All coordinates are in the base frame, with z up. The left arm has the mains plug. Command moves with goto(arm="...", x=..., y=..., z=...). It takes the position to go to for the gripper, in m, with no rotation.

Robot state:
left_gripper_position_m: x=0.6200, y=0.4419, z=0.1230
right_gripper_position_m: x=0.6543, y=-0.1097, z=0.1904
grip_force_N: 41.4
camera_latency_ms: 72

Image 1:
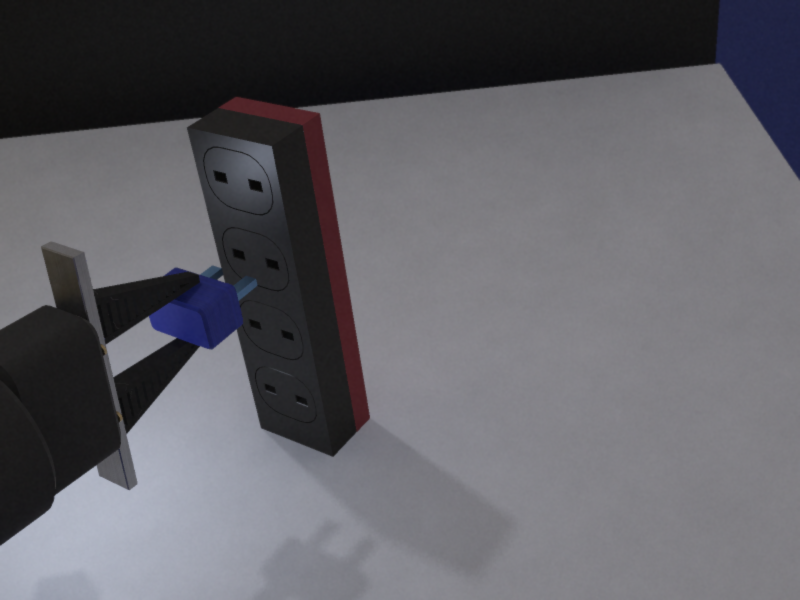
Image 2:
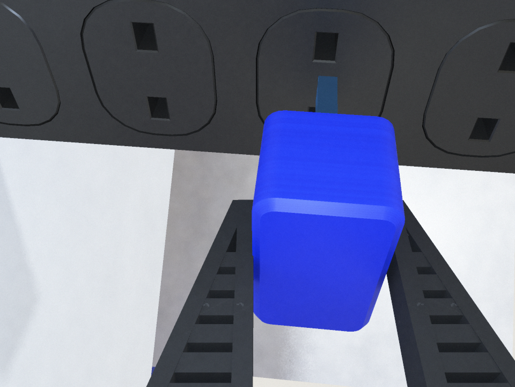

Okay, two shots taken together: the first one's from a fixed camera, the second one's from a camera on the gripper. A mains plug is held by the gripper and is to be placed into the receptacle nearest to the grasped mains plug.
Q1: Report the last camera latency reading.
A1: 72 ms
